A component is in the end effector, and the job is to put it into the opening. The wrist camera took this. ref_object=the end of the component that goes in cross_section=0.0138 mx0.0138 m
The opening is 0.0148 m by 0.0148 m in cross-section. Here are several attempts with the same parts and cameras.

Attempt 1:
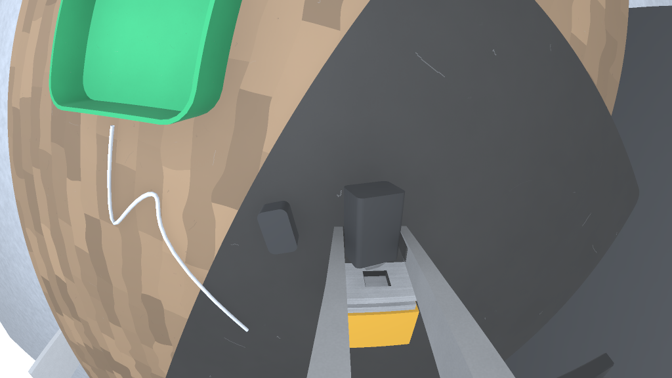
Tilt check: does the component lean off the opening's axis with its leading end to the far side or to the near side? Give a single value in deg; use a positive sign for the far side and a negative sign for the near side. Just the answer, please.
-1
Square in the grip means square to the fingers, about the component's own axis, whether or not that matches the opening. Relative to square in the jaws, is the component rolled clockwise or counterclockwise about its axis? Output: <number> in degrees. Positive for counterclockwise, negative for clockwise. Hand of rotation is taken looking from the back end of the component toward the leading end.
20
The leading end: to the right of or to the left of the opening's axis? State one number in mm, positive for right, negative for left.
-5.0

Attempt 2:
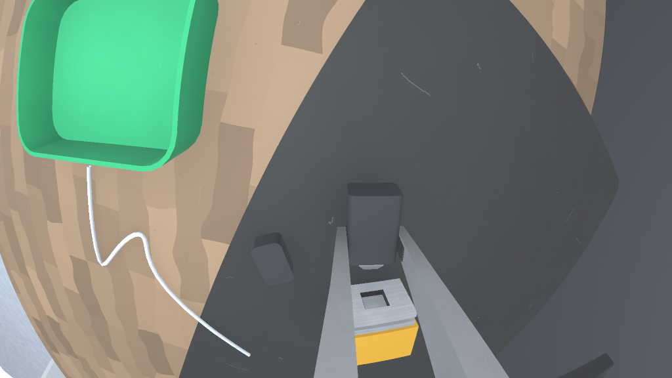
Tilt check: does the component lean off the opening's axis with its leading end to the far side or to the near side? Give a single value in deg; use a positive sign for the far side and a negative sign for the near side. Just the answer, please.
-2
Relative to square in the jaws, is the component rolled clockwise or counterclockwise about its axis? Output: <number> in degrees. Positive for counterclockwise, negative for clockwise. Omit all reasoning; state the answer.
0
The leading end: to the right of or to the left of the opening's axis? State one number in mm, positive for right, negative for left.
-4.5

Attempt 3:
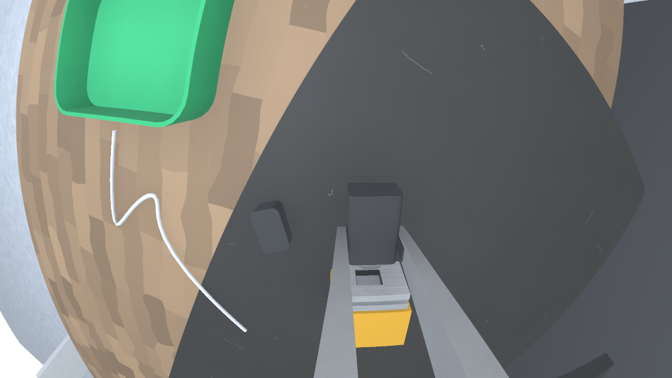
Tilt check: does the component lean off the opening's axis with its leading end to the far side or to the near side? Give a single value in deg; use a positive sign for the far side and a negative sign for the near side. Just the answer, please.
0
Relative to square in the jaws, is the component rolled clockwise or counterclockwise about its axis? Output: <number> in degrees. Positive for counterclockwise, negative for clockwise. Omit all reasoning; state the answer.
0
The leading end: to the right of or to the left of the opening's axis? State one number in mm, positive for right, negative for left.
0.0

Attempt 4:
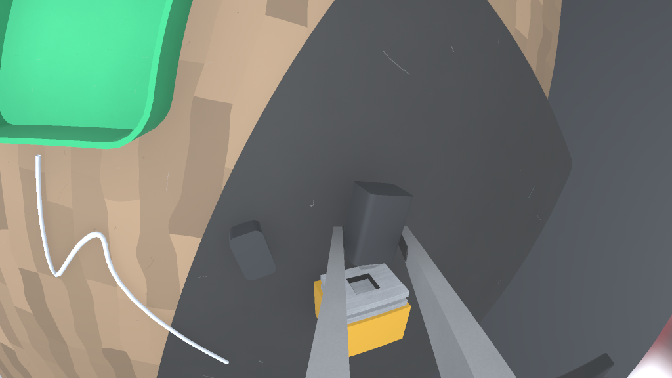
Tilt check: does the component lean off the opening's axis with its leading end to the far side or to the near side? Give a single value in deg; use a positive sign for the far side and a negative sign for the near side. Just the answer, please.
-6
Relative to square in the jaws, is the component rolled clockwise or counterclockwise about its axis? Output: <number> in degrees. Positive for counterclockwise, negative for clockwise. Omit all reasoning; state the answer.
22
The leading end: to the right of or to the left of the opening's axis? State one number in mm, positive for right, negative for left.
-0.5

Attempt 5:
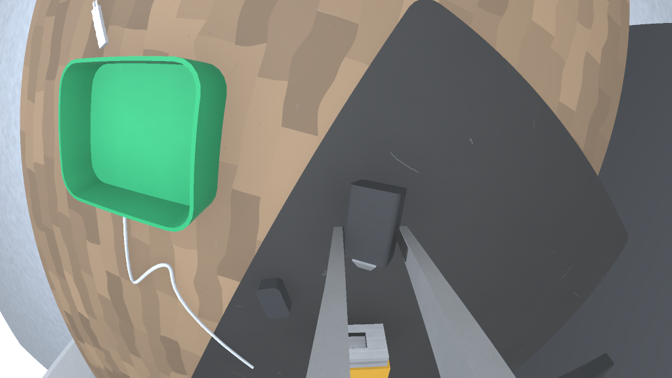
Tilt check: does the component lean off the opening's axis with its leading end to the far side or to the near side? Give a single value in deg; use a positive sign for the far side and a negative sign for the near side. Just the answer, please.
-8
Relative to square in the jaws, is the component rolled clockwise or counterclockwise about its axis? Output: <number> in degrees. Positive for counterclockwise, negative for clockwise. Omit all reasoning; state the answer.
-24
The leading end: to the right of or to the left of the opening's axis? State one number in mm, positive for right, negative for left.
3.3

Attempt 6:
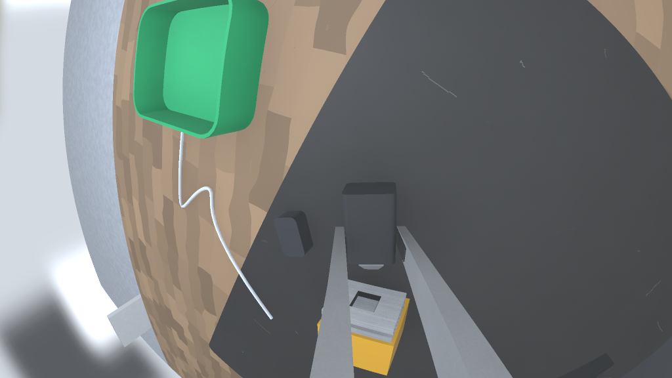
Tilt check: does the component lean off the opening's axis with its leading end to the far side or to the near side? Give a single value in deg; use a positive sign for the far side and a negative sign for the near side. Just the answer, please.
-2
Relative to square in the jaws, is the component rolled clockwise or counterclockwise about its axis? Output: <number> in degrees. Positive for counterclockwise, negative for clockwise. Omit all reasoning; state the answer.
-10
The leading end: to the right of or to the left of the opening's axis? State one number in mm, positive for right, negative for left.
2.0

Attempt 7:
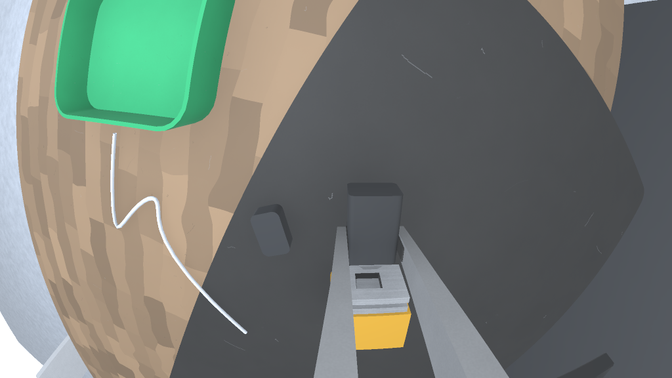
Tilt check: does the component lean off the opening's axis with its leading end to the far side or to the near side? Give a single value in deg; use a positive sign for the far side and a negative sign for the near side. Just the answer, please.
0
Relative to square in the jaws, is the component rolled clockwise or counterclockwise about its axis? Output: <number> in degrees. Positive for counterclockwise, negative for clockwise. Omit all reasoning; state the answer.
0
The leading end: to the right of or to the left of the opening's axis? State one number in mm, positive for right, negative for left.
0.0

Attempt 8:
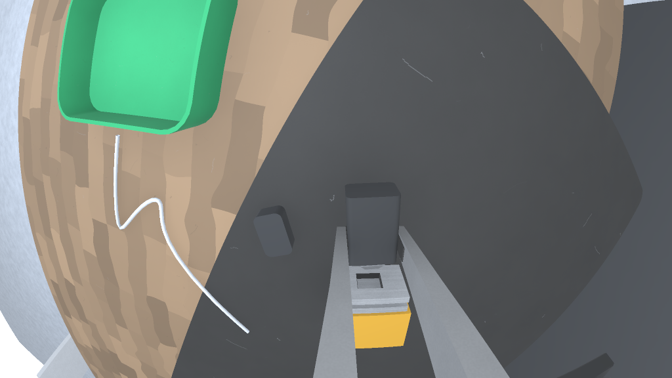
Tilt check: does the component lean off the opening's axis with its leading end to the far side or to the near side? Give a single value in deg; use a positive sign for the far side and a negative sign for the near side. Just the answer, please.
1
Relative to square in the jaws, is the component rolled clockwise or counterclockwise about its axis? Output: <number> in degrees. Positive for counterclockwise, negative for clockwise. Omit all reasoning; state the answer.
0
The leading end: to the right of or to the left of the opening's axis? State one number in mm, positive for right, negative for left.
0.3
